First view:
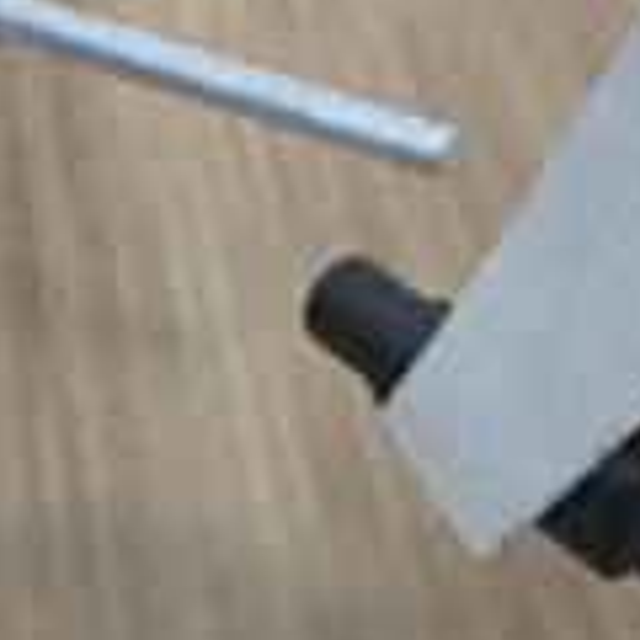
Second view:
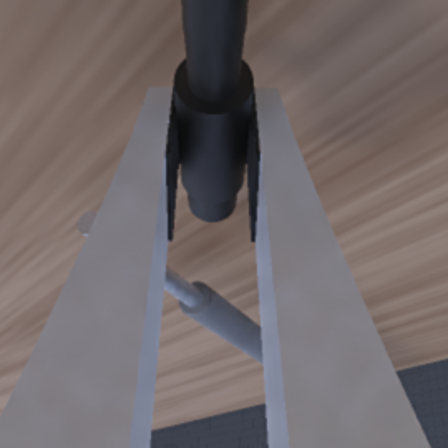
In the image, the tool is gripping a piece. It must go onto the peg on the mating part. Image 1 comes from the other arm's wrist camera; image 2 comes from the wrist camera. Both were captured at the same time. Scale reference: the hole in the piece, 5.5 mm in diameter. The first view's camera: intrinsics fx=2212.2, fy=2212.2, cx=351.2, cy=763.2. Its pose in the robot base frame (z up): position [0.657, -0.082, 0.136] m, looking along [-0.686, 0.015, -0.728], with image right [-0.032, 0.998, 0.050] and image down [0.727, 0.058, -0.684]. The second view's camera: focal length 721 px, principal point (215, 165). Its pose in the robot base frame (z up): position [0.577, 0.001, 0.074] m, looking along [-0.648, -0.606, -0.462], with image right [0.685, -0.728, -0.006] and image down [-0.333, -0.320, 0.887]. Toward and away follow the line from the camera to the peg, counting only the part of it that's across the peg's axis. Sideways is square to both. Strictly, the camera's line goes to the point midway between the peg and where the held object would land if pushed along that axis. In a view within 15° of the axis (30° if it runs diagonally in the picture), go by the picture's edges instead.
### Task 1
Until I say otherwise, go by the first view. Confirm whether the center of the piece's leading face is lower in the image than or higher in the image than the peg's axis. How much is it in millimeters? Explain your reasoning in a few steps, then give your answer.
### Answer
Leading end at (339, 297), peg at (450, 156)
Gap along the axis ≈ 1.8 mm
Pushed straight on, it lands at (322, 291)
Its miss has a component of 168.1 px toward the bottom of the picture
Scale that way ≈ 10.7 px/mm
Offset = 168.1 / 10.7 = 15.7 mm
=> lower, 15.7 mm
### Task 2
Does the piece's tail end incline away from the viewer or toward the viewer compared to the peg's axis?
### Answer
toward
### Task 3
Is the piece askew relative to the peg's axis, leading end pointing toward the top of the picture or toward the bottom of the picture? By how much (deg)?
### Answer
up, 13 deg
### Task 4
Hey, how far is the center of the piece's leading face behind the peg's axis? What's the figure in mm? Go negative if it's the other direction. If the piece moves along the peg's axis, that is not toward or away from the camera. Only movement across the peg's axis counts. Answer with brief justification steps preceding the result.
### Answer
The first view: leading end at (339, 297), peg at (450, 156)
The second view: leading end at (212, 200), peg at (88, 222)
Let g be the gap along the axis, d the offset away from the first view's camera, and s the offset downward in the first view
s ≈ 15.7 mm
In the first view it looks -6.0 mm out along the axis: 0.95 g + 0.32 d - 0.01 s = -6.0
In the second view it looks -16.3 mm out along the axis: 0.63 g + 0.78 d + 0.03 s = -16.3
Solving: g = 1.5 mm, d = -22.7 mm
=> -22.7
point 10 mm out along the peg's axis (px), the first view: (541, 185)
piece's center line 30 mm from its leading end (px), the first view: (567, 467)
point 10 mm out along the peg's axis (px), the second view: (61, 203)
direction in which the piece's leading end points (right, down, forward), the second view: [-0.01, 0.48, 0.88]
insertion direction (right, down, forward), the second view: [0.37, 0.43, 0.82]
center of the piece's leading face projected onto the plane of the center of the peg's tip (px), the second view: (215, 204)
